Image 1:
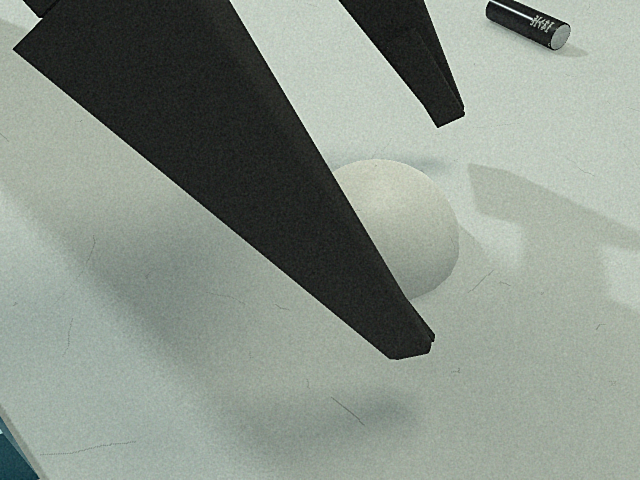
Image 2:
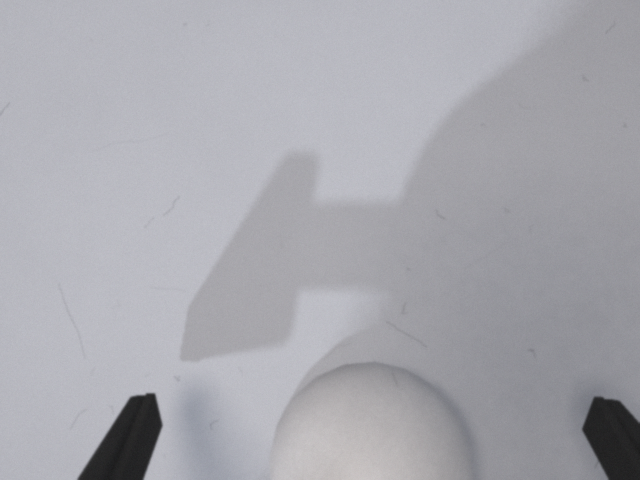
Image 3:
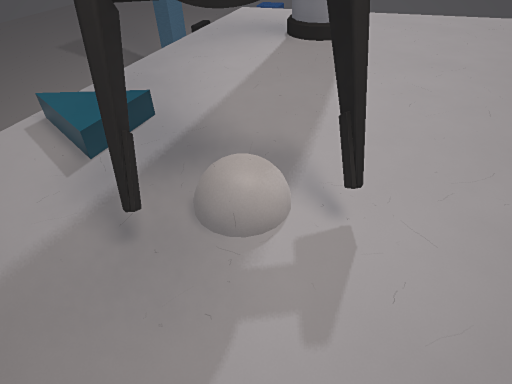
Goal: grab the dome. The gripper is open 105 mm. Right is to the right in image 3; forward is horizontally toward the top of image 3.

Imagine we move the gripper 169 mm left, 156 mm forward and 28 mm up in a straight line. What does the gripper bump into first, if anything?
Nothing
